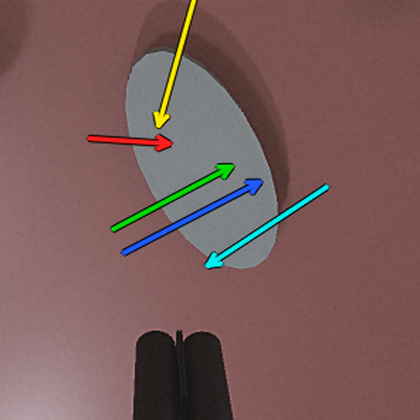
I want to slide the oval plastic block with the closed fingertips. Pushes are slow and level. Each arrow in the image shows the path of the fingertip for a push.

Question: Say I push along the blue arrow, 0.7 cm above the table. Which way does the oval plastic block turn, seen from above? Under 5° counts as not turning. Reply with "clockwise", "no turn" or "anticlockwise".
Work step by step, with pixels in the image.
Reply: The push goes from (123, 252) to (259, 182).
In the image, it goes mostly right.
The center of mass is at (203, 163).
The push's line passes below the center of mass.
Pushing right, below the center of mass, turns it counterclockwise.
Answer: anticlockwise
